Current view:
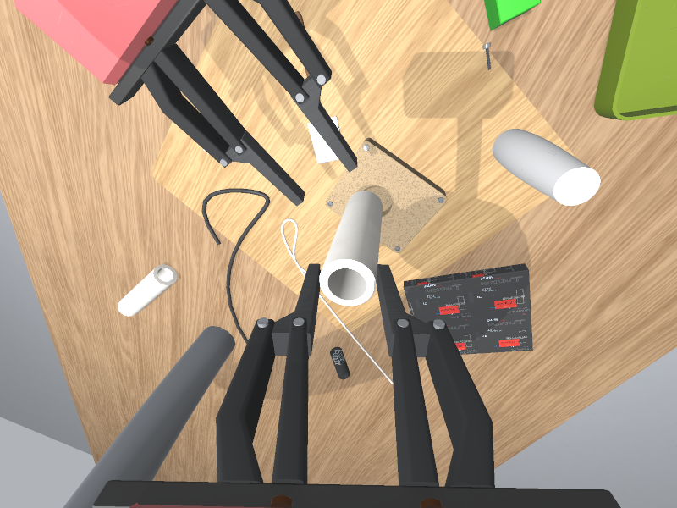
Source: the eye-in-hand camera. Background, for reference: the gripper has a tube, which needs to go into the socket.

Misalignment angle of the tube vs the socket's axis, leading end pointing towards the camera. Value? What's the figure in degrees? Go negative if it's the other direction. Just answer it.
-1
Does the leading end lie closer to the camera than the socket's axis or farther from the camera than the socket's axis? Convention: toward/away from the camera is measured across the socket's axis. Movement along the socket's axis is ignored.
Closer
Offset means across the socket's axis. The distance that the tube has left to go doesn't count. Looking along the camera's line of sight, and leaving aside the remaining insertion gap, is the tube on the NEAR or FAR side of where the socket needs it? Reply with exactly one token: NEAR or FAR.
NEAR
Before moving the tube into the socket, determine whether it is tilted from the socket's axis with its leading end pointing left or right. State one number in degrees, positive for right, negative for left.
-3
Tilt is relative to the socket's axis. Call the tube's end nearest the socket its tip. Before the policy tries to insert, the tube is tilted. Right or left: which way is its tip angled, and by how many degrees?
Left, 3 degrees
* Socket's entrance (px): (375, 203)
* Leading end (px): (364, 207)
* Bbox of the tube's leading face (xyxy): [347, 190, 382, 224]
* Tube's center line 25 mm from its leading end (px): (362, 218)
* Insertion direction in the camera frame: [0.21, -0.49, 0.85]
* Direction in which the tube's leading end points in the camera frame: [0.16, -0.49, 0.85]
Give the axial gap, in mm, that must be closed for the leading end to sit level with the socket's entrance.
Can't tell exactly at this size: probably 26 to 57 mm. A closer look would help.
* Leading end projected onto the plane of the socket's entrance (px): (368, 196)
